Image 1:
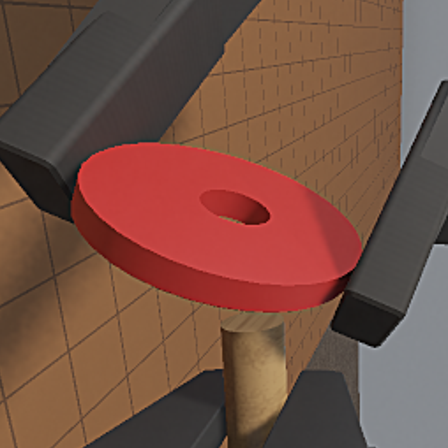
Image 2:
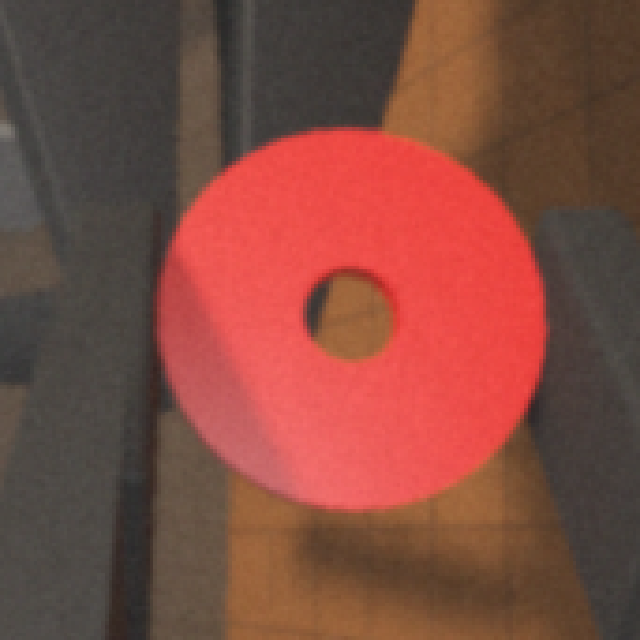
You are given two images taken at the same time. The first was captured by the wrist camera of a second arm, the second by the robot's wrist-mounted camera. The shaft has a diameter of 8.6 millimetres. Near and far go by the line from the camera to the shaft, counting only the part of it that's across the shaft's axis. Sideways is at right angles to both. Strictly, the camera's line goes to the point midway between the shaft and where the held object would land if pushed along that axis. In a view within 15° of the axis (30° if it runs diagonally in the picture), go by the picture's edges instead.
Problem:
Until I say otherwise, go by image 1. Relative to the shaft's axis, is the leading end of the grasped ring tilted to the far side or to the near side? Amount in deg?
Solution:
Far side, 18 deg

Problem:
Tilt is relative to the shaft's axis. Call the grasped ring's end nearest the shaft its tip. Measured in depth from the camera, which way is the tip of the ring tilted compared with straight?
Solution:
Away from the camera

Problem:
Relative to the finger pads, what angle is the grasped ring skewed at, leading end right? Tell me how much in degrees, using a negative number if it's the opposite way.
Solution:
0

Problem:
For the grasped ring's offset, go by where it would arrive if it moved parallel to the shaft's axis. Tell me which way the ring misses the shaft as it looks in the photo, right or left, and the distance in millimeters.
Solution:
Left, 2.8 millimeters

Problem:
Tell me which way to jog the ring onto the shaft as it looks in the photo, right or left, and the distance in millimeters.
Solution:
Right, 2.8 millimeters

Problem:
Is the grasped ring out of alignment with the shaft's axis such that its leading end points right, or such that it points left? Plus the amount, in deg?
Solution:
Left, 19 deg

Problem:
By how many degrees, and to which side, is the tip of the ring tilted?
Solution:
19° to the left
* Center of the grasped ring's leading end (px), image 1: x=226, y=232
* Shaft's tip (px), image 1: x=252, y=321
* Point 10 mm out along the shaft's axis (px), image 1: x=249, y=253
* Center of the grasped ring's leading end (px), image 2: x=345, y=323
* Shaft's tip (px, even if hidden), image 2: x=258, y=326
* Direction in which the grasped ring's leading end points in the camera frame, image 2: [-0.01, 0.19, 0.98]
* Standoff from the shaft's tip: 12.9 mm
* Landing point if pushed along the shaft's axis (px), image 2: x=282, y=327
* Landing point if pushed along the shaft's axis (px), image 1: x=231, y=321
